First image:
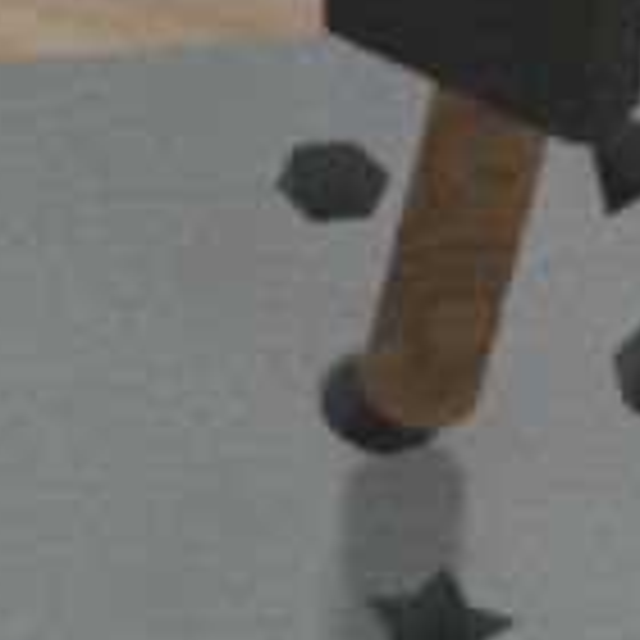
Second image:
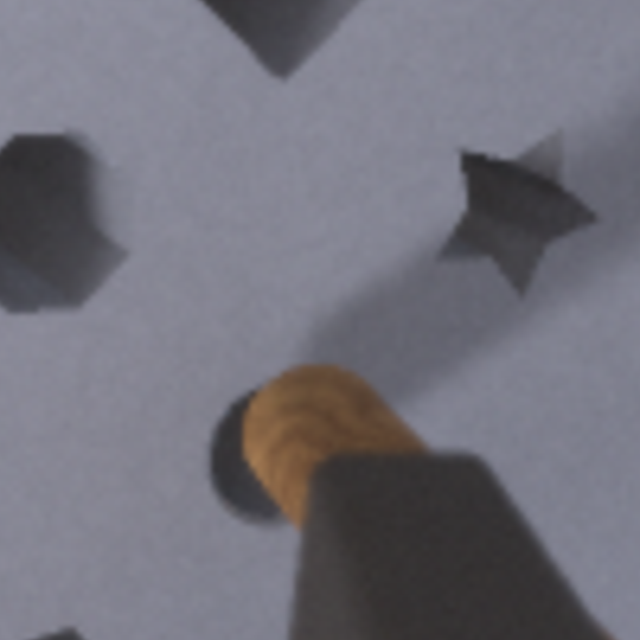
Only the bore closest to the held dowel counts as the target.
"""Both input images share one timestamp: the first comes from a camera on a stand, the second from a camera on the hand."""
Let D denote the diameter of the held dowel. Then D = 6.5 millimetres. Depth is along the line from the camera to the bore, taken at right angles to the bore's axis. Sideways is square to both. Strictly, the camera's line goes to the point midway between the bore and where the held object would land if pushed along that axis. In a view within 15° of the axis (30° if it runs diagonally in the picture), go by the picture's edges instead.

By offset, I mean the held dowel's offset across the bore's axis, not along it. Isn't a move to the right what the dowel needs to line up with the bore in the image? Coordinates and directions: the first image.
No
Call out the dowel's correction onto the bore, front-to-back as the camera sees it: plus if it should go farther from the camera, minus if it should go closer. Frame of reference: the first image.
+1.1 mm
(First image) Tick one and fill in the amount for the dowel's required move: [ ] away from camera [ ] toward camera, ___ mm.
Away from camera, 1.1 mm
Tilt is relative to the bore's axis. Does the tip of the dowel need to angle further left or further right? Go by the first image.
Further right
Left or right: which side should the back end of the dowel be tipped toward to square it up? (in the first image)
Left
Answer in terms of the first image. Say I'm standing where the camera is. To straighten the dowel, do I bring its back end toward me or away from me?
Toward
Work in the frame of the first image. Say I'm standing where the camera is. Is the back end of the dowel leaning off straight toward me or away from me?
Away
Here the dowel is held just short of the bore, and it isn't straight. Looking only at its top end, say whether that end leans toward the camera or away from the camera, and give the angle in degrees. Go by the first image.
Away from the camera, 9°
